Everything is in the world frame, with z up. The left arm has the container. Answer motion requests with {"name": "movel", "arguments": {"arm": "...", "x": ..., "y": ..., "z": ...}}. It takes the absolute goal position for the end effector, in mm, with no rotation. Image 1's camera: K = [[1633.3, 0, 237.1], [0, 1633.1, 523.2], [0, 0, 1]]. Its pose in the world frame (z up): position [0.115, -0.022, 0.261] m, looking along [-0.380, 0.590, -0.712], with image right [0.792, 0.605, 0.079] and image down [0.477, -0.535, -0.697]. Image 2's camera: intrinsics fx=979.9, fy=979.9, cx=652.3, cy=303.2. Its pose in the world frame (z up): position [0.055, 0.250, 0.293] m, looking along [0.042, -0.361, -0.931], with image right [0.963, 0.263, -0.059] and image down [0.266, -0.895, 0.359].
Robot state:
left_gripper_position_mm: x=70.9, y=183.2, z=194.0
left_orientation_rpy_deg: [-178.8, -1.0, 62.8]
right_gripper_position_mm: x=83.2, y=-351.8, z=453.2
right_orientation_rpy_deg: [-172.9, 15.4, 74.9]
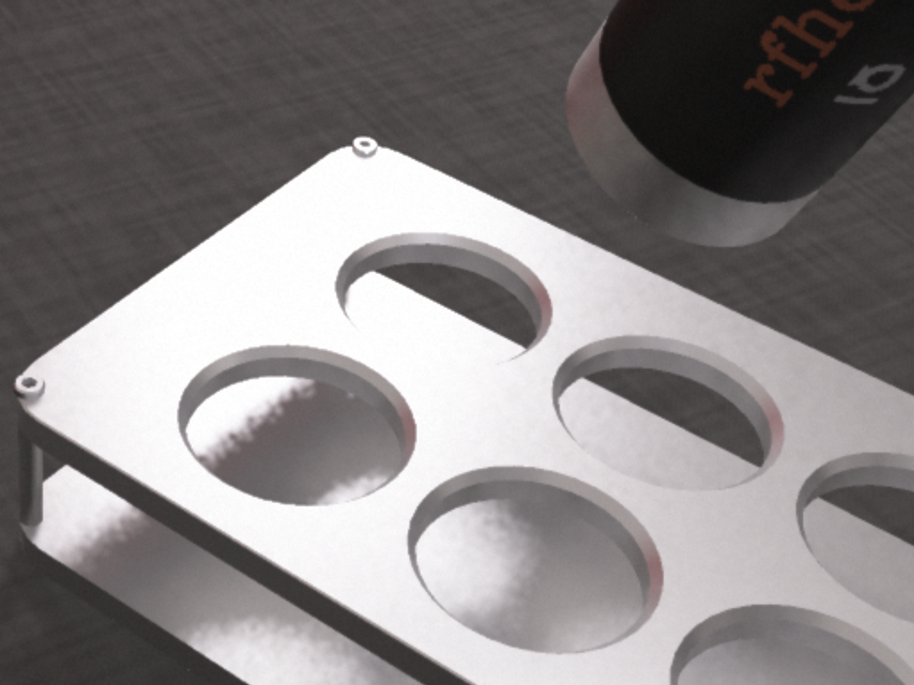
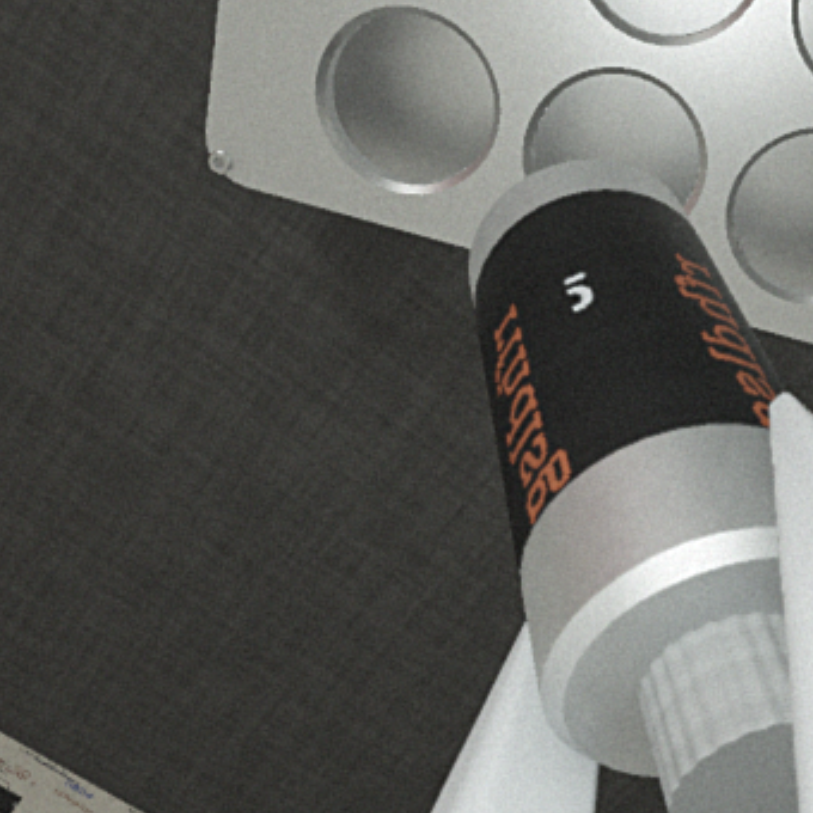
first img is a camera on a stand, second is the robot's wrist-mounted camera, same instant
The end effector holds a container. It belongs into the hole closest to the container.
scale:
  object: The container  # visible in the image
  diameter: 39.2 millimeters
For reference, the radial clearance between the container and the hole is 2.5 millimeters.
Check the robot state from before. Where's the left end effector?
x=70.9, y=183.2, z=194.0
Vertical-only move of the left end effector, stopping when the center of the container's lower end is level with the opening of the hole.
{"name": "movel", "arguments": {"arm": "left", "x": 70.9, "y": 183.2, "z": 106.0}}
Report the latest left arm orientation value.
[-178.8, -1.0, 62.8]
